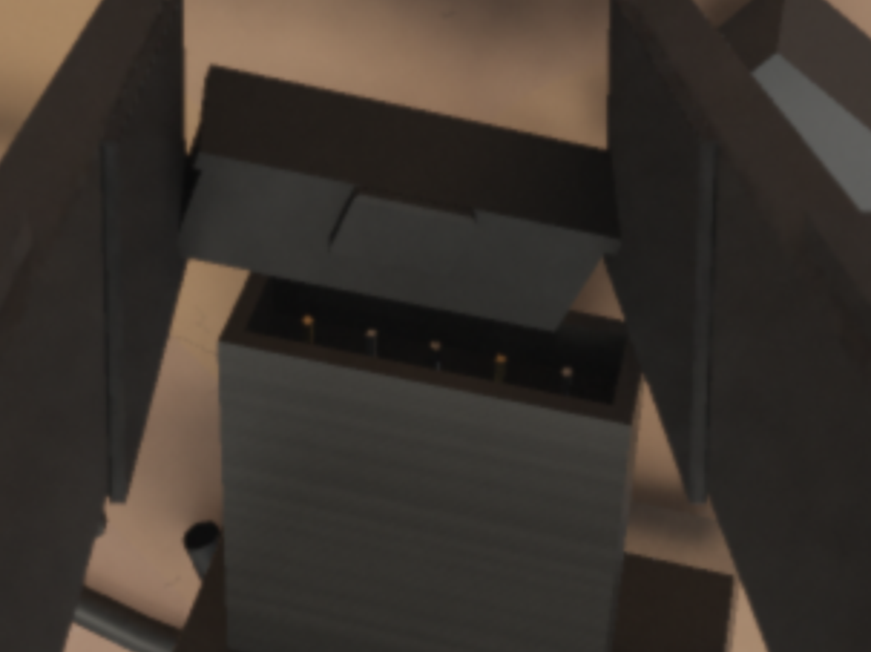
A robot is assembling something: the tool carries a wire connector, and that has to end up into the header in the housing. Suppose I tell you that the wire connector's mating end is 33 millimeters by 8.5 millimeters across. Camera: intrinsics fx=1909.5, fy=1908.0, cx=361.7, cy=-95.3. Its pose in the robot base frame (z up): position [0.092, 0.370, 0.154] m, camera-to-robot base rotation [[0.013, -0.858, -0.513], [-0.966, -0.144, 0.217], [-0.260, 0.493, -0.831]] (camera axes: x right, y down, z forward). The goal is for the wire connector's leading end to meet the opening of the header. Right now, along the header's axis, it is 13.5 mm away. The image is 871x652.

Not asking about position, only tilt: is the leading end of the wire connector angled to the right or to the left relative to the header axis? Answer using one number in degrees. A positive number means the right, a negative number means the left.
-16
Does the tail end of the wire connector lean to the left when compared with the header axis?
no
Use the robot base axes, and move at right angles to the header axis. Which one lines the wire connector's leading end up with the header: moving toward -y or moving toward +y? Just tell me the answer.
-y
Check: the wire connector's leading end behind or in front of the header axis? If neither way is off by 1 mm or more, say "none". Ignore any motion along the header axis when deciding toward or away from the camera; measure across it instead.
in front
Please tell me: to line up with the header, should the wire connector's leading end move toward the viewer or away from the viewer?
away
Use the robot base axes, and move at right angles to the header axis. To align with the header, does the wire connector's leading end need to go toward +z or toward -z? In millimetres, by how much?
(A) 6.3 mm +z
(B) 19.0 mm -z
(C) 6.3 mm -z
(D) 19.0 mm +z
C
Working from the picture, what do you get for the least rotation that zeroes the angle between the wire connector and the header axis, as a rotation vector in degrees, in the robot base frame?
[0, 8, 18]
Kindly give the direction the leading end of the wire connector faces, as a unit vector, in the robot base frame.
[-0.94, 0.32, -0.14]
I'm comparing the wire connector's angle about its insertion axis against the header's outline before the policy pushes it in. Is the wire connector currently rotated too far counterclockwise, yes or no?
Yes.
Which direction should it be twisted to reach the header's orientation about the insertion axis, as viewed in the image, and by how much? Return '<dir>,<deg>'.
clockwise,15
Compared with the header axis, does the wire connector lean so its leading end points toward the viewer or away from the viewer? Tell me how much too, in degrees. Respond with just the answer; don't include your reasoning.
13 degrees away
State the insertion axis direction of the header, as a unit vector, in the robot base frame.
[-1.00, 0.00, 0.00]
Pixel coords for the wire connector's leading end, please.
(366, 253)
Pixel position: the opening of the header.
(435, 333)
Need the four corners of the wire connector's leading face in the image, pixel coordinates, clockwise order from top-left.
(180, 174), (549, 250), (553, 333), (169, 257)
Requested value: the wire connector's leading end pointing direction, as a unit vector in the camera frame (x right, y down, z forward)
[-0.28, 0.69, 0.67]
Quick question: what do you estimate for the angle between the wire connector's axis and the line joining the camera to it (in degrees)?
39
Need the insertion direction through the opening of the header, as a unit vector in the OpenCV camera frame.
[-0.01, 0.86, 0.51]
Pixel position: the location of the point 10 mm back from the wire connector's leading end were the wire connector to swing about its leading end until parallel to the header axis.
(368, 159)
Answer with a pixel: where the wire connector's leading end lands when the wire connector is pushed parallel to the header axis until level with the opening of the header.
(364, 371)
